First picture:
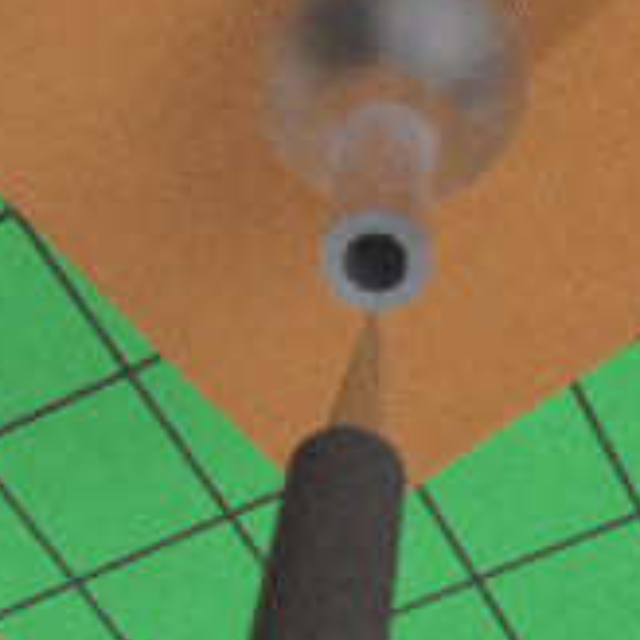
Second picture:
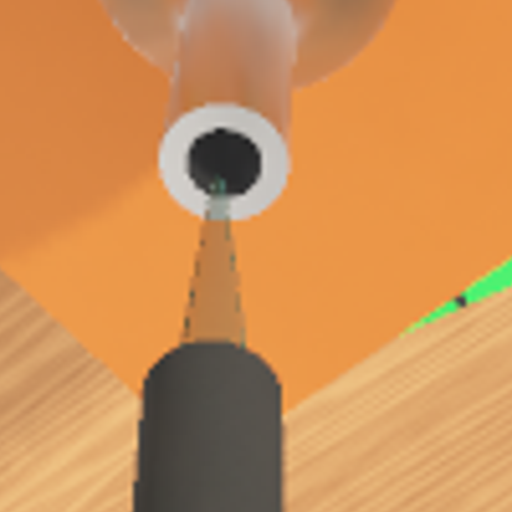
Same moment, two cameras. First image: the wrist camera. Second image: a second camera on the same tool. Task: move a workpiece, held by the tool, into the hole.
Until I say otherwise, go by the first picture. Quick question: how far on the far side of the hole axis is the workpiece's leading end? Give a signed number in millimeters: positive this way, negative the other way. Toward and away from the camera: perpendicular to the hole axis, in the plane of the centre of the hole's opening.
2

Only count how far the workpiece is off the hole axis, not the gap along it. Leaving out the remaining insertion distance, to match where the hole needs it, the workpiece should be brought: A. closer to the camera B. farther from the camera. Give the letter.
A

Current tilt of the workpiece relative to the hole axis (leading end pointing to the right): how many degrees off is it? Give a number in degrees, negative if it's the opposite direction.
2

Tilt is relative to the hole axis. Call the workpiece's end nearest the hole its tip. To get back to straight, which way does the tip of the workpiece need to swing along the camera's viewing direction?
Toward the camera

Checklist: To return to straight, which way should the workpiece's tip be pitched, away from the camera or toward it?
The tip should be pitched 2° toward the camera.
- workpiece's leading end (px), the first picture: x=373, y=315
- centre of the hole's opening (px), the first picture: x=375, y=262
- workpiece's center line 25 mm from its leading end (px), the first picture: x=353, y=436
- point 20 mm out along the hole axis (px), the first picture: x=368, y=354
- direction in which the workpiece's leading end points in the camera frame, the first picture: [0.04, -0.51, 0.86]
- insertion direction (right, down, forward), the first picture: [0.00, -0.54, 0.84]
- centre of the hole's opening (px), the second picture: x=224, y=163
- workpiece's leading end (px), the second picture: x=218, y=183
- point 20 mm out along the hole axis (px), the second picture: x=212, y=272
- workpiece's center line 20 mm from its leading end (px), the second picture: x=214, y=307
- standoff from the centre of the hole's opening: 8 mm
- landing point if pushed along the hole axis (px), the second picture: x=222, y=143
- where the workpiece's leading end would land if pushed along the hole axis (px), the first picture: x=376, y=280

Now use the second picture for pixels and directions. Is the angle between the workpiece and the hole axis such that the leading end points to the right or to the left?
left
